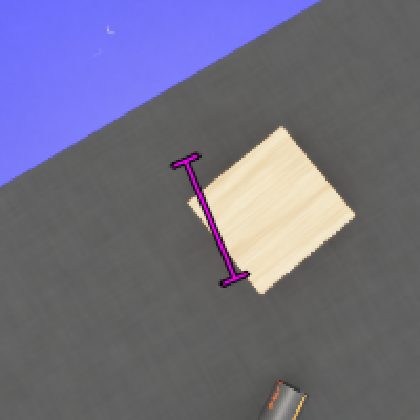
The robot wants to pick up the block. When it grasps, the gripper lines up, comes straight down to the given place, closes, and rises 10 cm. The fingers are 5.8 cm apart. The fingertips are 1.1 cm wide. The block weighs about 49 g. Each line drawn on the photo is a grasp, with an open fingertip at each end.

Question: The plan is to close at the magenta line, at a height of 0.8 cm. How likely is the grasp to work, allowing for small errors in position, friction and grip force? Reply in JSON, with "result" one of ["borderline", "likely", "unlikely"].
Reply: {"result": "unlikely"}
